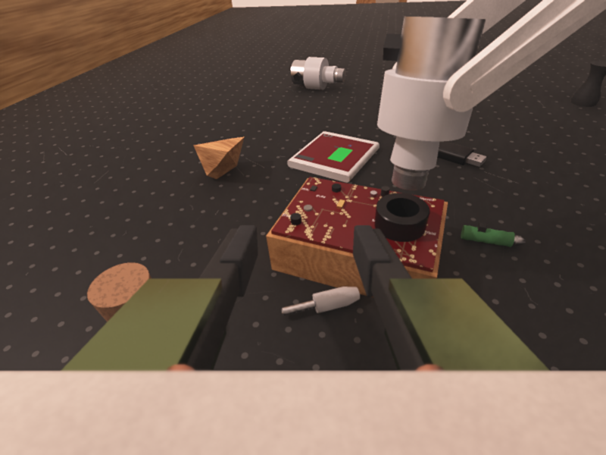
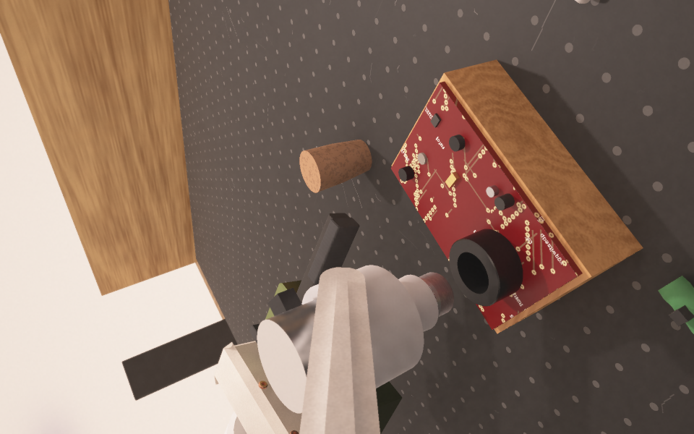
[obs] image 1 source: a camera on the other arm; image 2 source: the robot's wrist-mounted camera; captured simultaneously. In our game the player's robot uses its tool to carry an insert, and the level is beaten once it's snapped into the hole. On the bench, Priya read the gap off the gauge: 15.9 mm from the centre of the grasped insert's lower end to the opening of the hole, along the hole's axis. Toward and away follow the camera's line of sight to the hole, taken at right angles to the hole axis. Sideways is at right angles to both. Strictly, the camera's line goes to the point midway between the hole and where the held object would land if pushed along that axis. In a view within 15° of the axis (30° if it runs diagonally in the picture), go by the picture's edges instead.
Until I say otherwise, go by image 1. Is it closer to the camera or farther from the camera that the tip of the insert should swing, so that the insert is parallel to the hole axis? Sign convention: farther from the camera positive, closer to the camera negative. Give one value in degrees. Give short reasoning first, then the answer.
Tip at x=408, y=183
50 mm back along its center line: x=432, y=69
If it were straight, that would be at x=428, y=73
The difference has a component of 6.1 px farther from the camera
At about 0.76 px/mm, that's 6.1 / 0.76 = 8.0 mm
Its back end leans asin(8.0 / 50) = 9° that way, so its tip points closer to the camera
So: 9
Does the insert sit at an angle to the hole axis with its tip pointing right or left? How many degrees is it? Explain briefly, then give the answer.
Tip at x=408, y=183
50 mm back along its center line: x=432, y=69
If it were straight, that would be at x=428, y=73
The difference has a component of 4.1 px right
At about 2.67 px/mm, that's 4.1 / 2.67 = 1.5 mm
Its back end leans asin(1.5 / 50) = 2° that way, so its tip points left
So: 2° left
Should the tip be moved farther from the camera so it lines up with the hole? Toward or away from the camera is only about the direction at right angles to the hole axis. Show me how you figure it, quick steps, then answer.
Image 1: tip at x=408, y=183, hole at x=402, y=207
Image 2: tip at x=438, y=292, hole at x=472, y=273
Let g be the gap along the axis, d the offset away from image 1's camera, and s the offset to the right in image 1
s ≈ 0.5 mm
In image 1 it looks 11.6 mm out along the axis: 0.81 g + 0.59 d = 11.6
In image 2 it looks 14.1 mm out along the axis: 0.82 g - 0.56 d - 0.13 s = 14.1
Solving: g = 15.8 mm, d = -2.1 mm
So: yes
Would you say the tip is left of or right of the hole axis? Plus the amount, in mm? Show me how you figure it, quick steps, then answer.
Tip at x=408, y=183, hole at x=402, y=207
Gap along the axis ≈ 15.9 mm
Pushed straight in, it lands at x=403, y=209
Its miss has a component of 0.9 px right
Scale that way ≈ 2.0 px/mm
Offset = 0.9 / 2.0 = 0.4 mm
So: 0.4 mm right
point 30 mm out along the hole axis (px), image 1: x=412, y=155
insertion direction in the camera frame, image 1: [0.05, 0.75, 0.66]
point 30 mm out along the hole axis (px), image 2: x=409, y=303
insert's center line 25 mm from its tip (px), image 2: x=387, y=316
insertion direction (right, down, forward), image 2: [0.85, -0.31, 0.43]
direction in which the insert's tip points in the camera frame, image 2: [0.79, -0.24, 0.56]
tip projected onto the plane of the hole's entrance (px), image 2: x=470, y=276
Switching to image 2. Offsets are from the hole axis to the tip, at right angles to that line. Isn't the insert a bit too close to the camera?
No
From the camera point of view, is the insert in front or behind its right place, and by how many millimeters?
Behind, 2.0 mm
